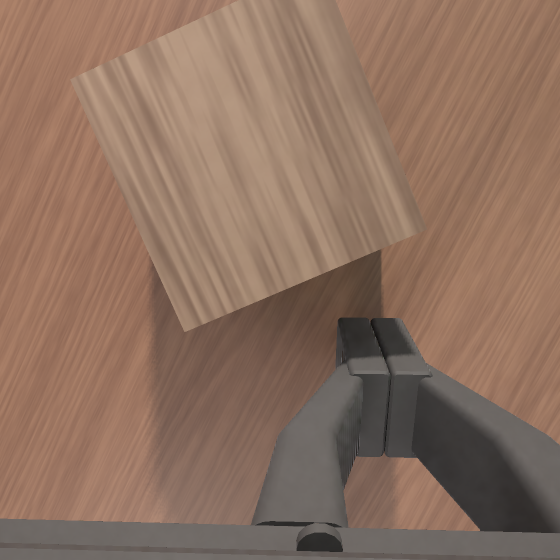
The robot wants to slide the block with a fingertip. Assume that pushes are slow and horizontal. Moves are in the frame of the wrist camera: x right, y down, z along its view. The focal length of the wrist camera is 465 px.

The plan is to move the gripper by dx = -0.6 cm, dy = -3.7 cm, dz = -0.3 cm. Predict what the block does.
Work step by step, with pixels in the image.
The push goes from (367, 353) to (346, 213).
In the image, it goes mostly up.
The center of mass is at (258, 171). Projected to the push's height, it's at (261, 177).
The push's line passes right of the center of mass.
Pushing up, right of the center of mass, turns it counterclockwise.
Answer: It slides, and turns counterclockwise by about 25° (seen from above).

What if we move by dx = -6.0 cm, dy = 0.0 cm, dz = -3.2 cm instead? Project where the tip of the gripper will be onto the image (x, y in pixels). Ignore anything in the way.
(95, 378)

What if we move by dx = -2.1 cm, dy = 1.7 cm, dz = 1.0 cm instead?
(289, 408)

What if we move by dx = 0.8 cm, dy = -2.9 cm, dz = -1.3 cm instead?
(408, 242)
